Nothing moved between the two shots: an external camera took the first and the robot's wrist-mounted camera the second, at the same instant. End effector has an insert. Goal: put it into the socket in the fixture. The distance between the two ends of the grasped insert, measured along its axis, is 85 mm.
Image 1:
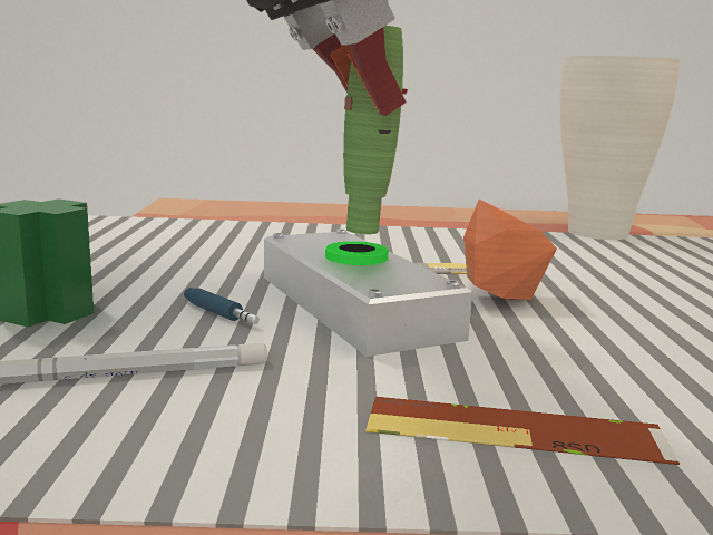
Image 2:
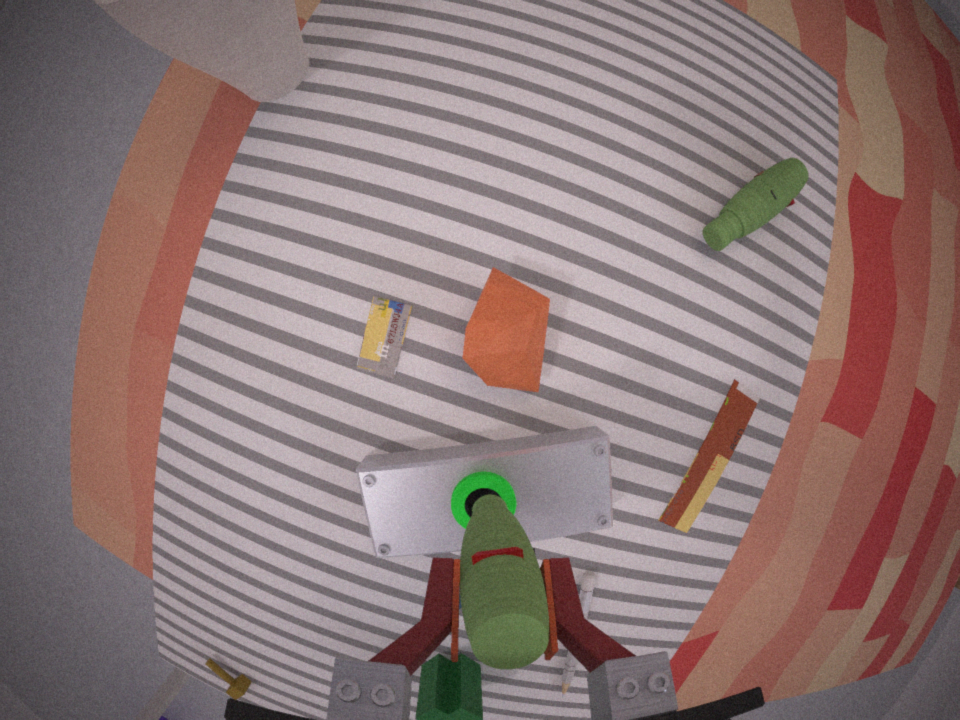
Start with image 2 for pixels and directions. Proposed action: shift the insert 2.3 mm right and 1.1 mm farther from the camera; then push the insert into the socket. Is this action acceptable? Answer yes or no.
No. That move goes the wrong way. Swing the insert's back end 3 degrees farther from the camera, pivoting on its tip. Move the insert 2.3 mm left and 1.1 mm farther from the camera. Then slide it straight in.
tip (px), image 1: (362, 231)
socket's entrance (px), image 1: (357, 248)
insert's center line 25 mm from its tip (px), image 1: (367, 174)
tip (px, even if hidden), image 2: (489, 510)
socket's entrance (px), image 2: (483, 505)
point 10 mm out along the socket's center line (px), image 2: (484, 515)
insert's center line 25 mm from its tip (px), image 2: (493, 535)
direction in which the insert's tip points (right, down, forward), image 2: [-0.02, -0.03, 1.00]
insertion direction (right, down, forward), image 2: [-0.02, -0.08, 1.00]
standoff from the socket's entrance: 8.1 mm
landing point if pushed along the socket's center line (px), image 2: (488, 502)
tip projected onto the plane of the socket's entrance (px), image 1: (361, 249)
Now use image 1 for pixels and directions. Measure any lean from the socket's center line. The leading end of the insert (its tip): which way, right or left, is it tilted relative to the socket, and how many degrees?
Left, 3°
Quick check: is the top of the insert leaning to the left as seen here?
No.
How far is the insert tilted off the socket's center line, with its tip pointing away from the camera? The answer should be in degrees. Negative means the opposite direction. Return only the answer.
-1
